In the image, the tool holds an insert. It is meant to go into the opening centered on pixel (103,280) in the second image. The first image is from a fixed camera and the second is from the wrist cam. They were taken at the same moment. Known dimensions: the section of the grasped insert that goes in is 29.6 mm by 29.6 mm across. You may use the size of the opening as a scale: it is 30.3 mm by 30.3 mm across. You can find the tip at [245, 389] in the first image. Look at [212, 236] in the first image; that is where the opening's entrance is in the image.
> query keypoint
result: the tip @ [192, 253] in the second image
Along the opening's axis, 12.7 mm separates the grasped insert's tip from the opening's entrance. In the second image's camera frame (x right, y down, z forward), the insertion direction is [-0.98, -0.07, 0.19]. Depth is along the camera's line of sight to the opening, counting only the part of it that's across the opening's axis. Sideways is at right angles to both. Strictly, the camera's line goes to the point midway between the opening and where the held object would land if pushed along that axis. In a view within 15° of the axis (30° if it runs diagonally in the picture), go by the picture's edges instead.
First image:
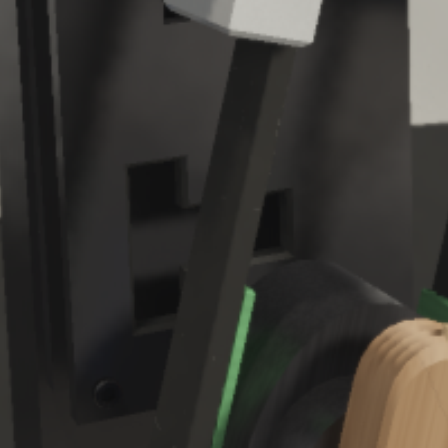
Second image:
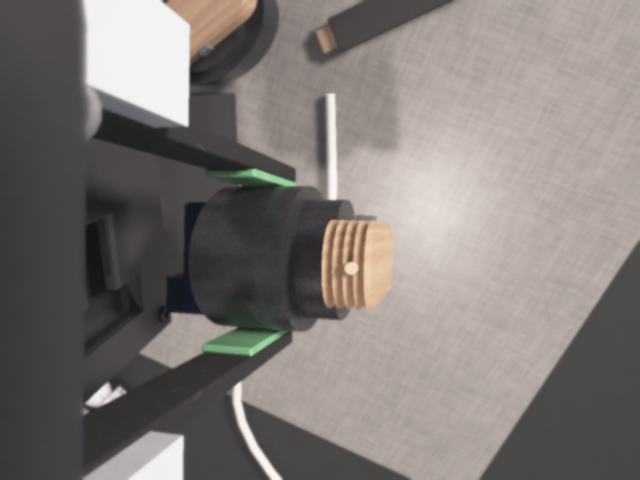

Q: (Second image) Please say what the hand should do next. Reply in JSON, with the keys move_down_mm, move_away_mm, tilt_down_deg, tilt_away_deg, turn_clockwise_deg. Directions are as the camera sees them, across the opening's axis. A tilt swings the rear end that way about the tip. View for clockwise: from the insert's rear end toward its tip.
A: {"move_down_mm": 9.4, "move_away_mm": -21.9, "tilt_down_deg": 2, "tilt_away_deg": 3, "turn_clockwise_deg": -16}
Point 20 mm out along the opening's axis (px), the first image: [258, 276]
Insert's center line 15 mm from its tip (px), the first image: [286, 424]
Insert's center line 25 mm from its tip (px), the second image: [273, 256]
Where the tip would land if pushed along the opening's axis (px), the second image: [152, 250]
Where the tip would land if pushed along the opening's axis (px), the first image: [216, 360]
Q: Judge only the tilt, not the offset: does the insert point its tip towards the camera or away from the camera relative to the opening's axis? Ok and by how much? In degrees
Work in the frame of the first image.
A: 1° towards
